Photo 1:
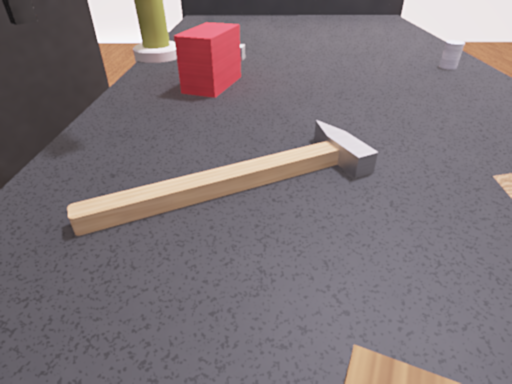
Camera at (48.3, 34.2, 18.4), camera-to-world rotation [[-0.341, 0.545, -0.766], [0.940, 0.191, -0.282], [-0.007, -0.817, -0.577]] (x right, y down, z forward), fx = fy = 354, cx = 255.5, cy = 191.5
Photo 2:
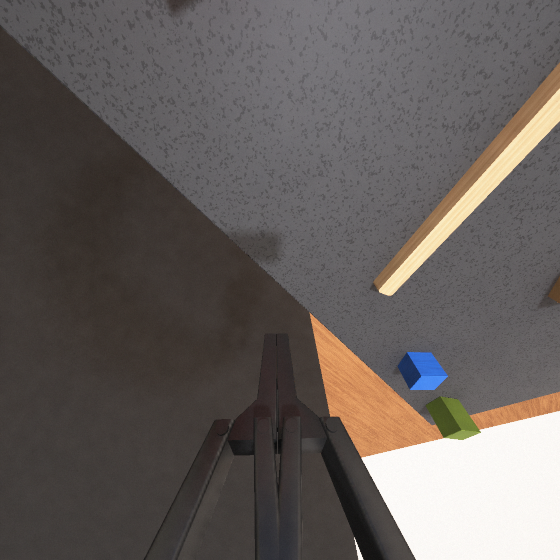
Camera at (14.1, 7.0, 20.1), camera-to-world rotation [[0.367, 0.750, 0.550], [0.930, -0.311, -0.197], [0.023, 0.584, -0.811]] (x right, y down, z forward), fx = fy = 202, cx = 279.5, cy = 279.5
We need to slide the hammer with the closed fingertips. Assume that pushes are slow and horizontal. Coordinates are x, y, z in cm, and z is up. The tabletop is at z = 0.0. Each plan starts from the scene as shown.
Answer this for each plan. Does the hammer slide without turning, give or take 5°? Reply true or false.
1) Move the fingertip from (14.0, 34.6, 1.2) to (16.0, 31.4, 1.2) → true
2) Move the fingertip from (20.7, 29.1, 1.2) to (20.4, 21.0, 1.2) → false
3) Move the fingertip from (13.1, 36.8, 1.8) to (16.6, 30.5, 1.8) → true
